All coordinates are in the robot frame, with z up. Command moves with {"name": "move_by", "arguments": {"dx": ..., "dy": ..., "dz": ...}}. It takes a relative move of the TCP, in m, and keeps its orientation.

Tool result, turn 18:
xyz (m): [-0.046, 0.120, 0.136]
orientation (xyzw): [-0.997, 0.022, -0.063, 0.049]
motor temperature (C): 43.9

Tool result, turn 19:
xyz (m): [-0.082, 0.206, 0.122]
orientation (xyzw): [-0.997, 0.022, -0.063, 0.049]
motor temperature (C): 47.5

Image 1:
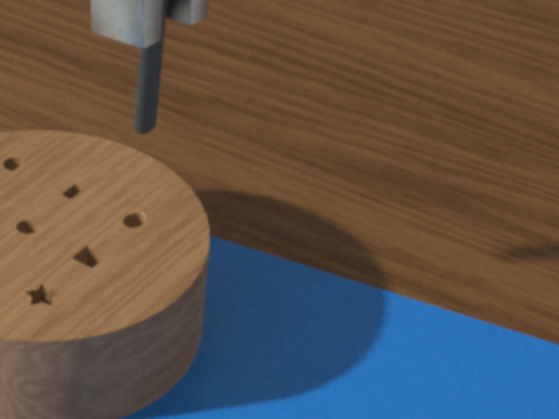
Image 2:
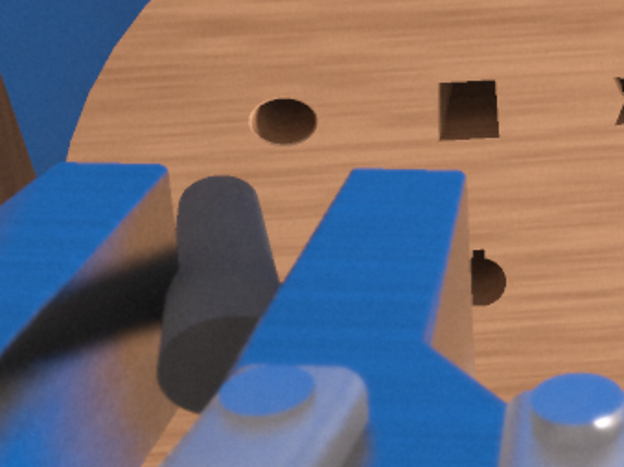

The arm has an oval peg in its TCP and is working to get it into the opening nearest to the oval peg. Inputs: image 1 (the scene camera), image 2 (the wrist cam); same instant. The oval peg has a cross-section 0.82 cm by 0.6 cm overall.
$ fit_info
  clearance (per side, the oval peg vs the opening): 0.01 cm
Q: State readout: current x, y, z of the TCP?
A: [-0.082, 0.206, 0.122]
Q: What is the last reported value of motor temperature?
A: 47.5 C
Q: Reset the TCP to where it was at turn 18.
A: {"name": "move_by", "arguments": {"dx": 0.036, "dy": -0.086, "dz": 0.014}}
